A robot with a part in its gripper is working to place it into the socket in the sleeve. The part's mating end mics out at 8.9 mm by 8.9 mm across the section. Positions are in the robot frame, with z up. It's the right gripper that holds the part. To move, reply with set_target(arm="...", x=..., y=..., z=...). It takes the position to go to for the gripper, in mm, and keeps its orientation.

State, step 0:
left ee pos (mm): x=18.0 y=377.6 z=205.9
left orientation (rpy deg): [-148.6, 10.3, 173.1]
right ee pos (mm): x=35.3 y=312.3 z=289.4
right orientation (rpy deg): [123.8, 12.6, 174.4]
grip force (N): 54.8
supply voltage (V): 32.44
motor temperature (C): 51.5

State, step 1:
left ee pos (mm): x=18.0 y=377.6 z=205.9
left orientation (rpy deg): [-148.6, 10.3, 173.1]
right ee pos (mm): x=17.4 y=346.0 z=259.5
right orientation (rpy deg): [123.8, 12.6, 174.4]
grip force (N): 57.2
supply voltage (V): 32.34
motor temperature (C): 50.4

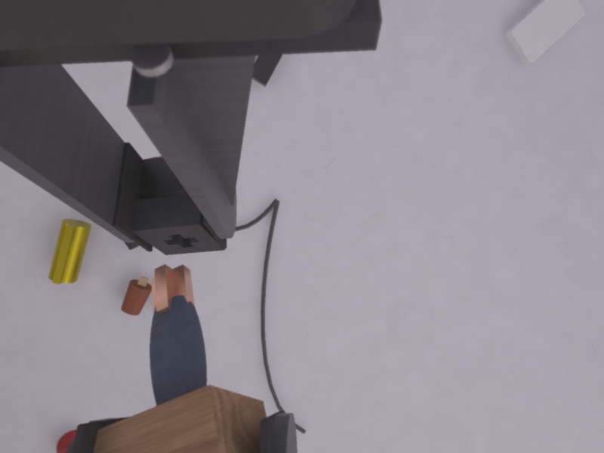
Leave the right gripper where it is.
set_target(arm="right", x=17.4, y=346.0, z=259.5)
